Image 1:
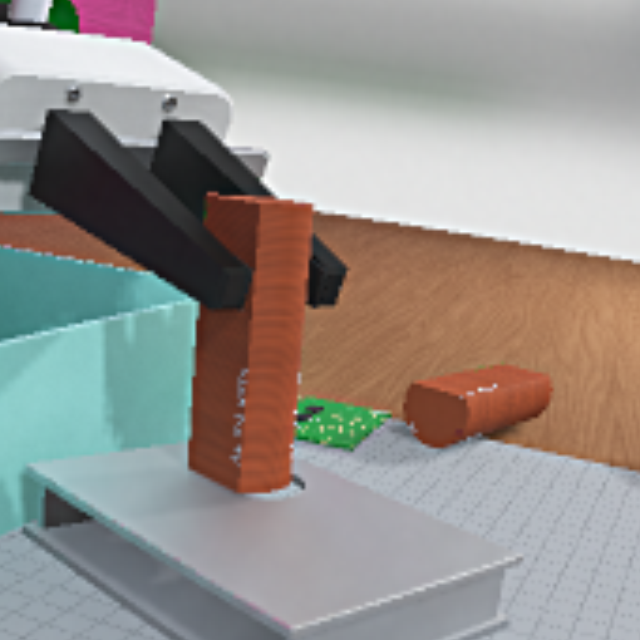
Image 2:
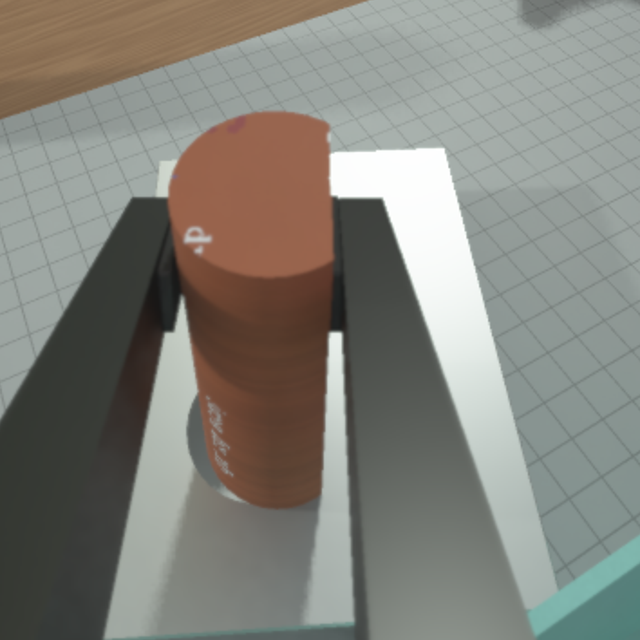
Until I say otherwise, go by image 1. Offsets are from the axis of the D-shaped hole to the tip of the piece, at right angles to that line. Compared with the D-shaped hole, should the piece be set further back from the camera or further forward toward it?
Further back
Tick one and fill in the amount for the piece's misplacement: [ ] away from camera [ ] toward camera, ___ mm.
Toward camera, 1.1 mm
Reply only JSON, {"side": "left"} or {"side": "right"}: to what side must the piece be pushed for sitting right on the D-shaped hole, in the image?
{"side": "right"}
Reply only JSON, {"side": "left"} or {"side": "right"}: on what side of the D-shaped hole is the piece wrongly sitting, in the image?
{"side": "left"}
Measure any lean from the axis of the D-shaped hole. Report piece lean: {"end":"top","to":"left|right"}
{"end":"top","to":"left"}
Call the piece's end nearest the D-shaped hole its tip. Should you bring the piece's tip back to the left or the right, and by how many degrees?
The left, 2°
